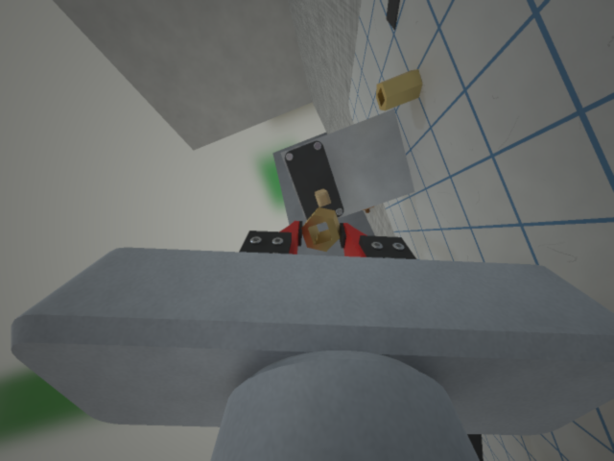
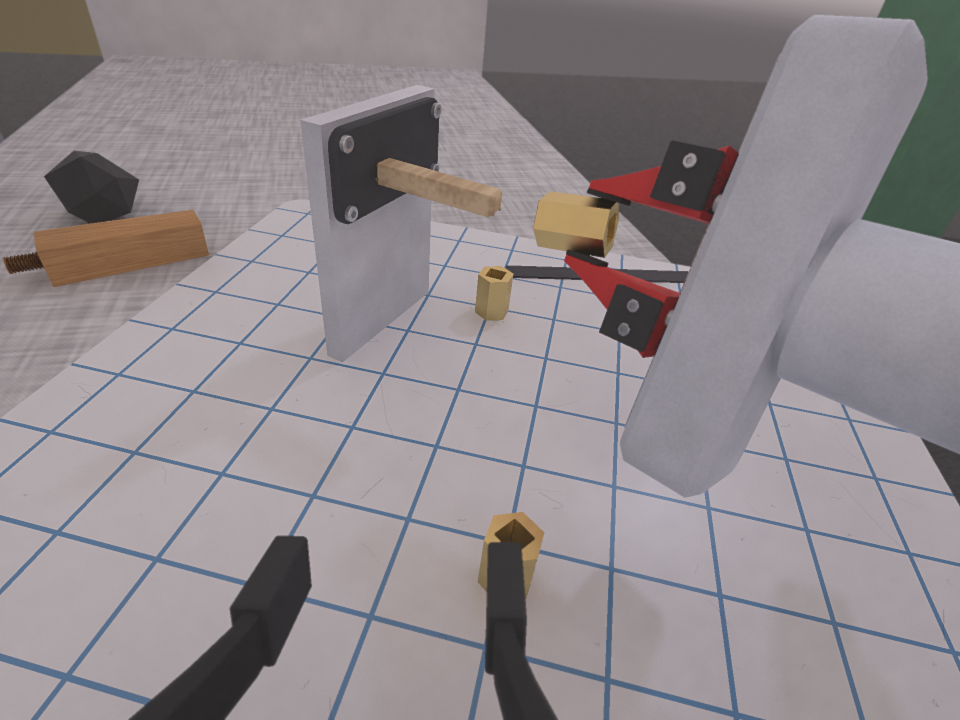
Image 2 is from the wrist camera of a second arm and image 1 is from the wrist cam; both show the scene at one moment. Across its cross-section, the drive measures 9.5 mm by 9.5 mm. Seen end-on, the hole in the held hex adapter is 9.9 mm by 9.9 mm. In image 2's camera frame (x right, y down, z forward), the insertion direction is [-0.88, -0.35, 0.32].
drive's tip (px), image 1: [323, 199]
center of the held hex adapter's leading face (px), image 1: [323, 222]
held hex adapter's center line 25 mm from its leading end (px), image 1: [320, 233]
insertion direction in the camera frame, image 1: [0.02, -0.22, 0.98]
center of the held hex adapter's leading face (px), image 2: [542, 219]
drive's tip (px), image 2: [498, 204]
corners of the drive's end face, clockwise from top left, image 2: [494, 198], [503, 192], [501, 210], [492, 216]
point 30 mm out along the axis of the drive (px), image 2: [566, 224]
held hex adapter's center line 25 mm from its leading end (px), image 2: [608, 228]
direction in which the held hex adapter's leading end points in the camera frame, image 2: [-0.89, -0.24, 0.38]
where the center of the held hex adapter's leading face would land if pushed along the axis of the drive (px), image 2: [486, 202]
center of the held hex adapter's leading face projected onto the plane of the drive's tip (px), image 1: [322, 216]
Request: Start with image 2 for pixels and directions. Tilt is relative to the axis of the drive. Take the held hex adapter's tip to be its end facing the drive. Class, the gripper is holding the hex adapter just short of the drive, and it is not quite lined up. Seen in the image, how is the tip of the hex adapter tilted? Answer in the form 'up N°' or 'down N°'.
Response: down 7°
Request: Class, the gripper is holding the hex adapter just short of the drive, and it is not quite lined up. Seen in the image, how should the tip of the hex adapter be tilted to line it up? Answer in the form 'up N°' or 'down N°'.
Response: up 7°
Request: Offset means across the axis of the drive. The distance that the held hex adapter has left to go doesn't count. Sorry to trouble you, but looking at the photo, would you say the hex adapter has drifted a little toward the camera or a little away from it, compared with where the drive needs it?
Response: toward
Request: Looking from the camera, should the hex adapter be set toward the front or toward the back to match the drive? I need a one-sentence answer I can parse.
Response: It should be set toward the back.
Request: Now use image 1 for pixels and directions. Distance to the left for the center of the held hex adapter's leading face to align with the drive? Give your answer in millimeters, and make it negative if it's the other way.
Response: -0.5
